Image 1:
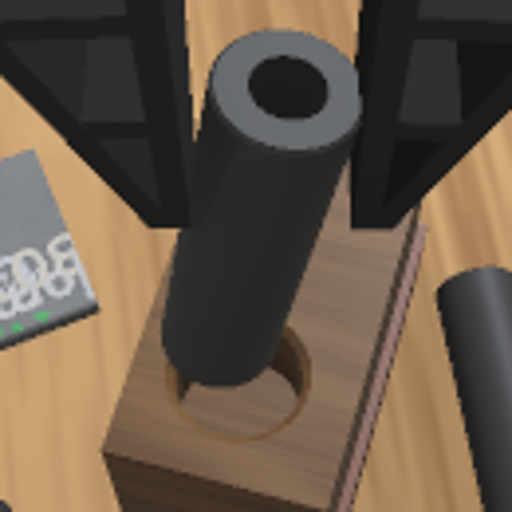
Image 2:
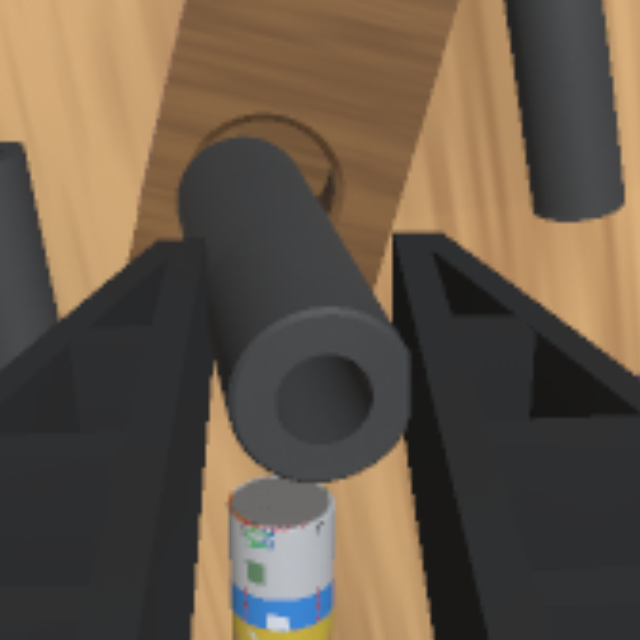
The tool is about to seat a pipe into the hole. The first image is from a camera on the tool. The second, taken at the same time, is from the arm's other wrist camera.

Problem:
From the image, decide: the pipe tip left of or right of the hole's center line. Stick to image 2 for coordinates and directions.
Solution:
left
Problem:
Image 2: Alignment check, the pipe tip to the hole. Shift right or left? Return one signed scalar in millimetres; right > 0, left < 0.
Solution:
2.9
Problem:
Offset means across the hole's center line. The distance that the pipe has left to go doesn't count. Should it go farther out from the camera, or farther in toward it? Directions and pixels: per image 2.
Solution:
Farther out from the camera, 1.6 mm.
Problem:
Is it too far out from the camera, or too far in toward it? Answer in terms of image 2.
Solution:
Too far in toward the camera, 1.6 mm.
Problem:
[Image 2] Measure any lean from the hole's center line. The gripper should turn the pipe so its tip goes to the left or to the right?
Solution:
So the tip goes to the right.
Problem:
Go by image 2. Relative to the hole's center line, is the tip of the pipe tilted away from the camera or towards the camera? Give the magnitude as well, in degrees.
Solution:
1° away
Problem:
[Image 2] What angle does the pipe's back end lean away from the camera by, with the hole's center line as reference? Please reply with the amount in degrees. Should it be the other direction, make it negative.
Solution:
-1
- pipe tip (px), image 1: (218, 335)
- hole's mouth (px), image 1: (238, 374)
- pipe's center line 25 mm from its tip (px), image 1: (242, 250)
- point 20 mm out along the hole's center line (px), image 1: (235, 314)
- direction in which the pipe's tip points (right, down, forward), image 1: [-0.16, 0.26, 0.95]
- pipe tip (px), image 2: (241, 200)
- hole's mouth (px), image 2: (263, 192)
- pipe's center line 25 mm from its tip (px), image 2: (267, 264)
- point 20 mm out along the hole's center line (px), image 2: (260, 240)
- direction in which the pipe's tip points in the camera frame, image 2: [-0.20, -0.42, 0.88]
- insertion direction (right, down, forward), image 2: [-0.05, -0.44, 0.90]
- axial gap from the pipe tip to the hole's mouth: 9.5 mm
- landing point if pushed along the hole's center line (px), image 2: (243, 179)
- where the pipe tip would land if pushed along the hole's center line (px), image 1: (221, 362)
